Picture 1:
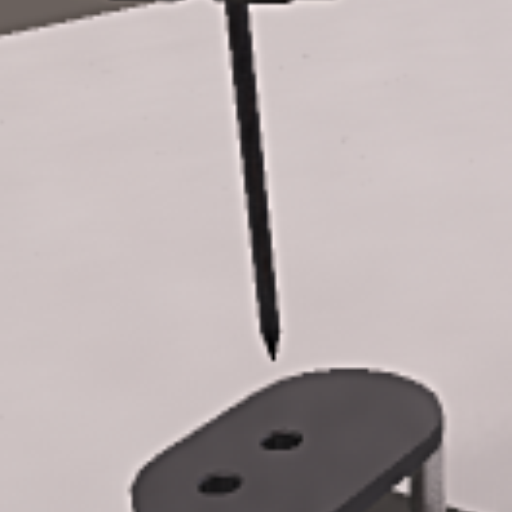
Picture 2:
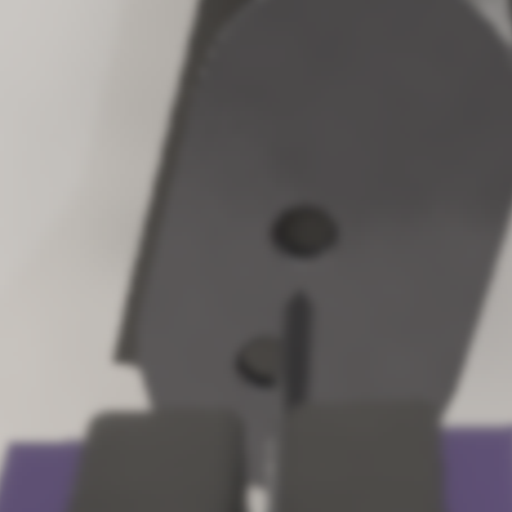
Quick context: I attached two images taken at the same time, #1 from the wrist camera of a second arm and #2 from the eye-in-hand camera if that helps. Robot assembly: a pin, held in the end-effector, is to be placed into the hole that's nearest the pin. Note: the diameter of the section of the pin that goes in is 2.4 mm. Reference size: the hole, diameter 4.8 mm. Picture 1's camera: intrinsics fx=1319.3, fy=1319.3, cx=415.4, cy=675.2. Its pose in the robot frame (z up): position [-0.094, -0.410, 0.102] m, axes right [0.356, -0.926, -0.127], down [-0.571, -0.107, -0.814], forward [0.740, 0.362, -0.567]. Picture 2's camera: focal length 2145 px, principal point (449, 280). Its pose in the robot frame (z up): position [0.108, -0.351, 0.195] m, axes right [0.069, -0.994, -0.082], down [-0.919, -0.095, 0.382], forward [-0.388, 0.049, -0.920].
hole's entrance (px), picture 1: (281, 440)
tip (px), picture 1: (273, 360)
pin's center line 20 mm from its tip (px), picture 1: (256, 195)
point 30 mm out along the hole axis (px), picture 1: (255, 203)
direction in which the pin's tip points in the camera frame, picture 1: [0.03, 0.78, 0.62]
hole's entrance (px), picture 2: (304, 235)
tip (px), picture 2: (300, 291)
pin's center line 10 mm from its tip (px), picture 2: (296, 348)
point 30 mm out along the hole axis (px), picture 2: (288, 405)
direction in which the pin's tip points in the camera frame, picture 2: [-0.03, -0.41, 0.91]
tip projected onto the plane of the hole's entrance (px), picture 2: (305, 235)
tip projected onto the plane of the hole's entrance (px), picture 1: (281, 440)
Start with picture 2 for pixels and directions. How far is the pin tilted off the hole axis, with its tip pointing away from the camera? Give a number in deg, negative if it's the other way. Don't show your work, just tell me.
0
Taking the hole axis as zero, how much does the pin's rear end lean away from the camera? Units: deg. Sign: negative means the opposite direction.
0
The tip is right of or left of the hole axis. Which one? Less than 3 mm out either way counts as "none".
none
